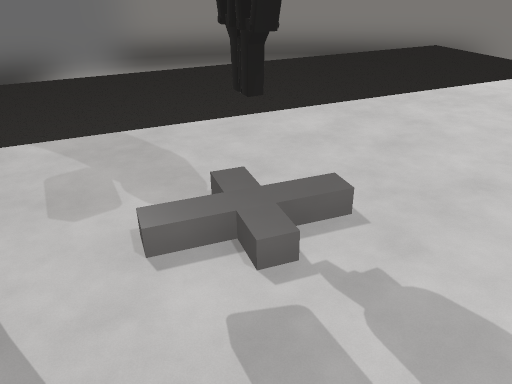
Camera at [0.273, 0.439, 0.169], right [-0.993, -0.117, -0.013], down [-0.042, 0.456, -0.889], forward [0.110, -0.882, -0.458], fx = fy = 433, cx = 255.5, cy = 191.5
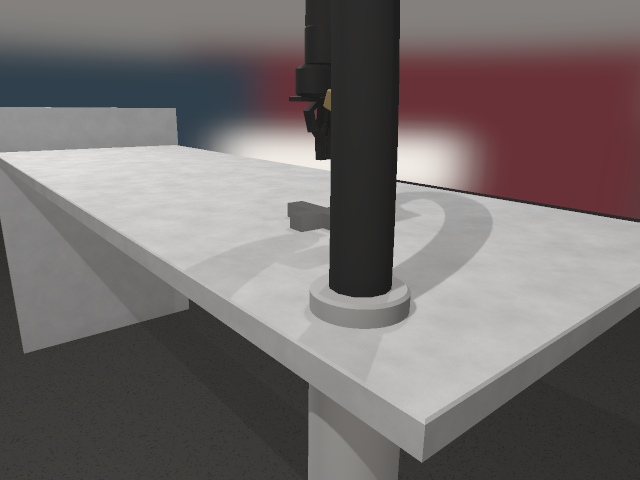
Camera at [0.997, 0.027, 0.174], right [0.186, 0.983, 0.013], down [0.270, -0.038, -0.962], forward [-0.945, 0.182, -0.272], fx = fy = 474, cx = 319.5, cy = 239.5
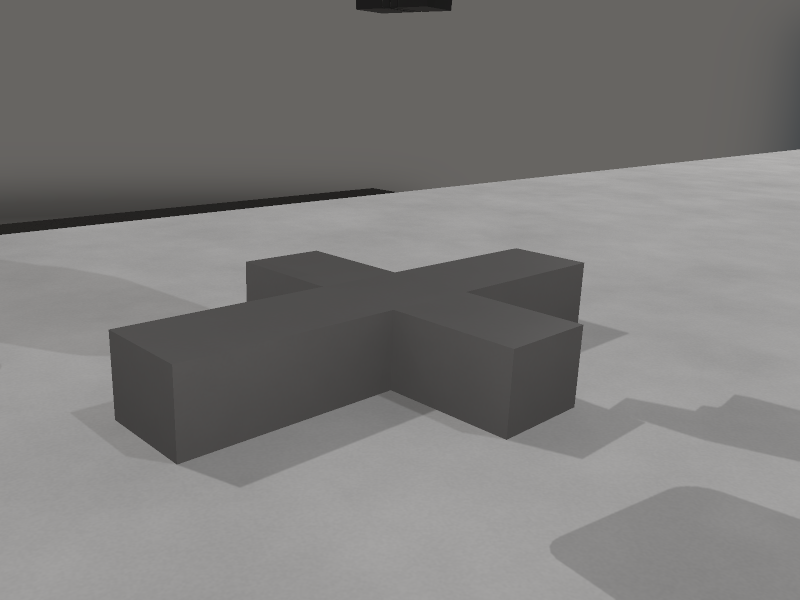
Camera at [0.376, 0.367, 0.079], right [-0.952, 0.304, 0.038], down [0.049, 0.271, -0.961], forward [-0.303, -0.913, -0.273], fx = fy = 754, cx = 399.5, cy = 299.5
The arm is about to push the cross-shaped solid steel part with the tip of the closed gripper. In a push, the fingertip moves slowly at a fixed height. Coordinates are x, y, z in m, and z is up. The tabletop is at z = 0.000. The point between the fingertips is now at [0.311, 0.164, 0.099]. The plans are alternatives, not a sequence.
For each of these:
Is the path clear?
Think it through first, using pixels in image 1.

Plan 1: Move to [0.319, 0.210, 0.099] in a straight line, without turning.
Path of the gripper's tip: [247, 91] to [223, 112]
Height above the table: 0.099 m to 0.099 m
Nothing is in the way.
Answer: Yes.

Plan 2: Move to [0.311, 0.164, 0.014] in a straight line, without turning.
Path of the gripper's tip: [247, 91] to [250, 206]
Height above the table: 0.099 m to 0.014 m
After 0.076 m, a finger hits the cross-shaped solid steel part at [244, 198].
Answer: No.

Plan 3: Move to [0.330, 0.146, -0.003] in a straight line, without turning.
Path of the gripper's tip: [247, 91] to [230, 213]
Height above the table: 0.099 m to -0.003 m
After 0.078 m, a finger hits the cross-shaped solid steel part at [226, 187].
Answer: No.

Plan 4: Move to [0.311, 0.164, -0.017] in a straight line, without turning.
Path of the gripper's tip: [247, 91] to [251, 242]
Height above the table: 0.099 m to -0.017 m
After 0.076 m, a finger hits the cross-shaped solid steel part at [255, 193].
Answer: No.
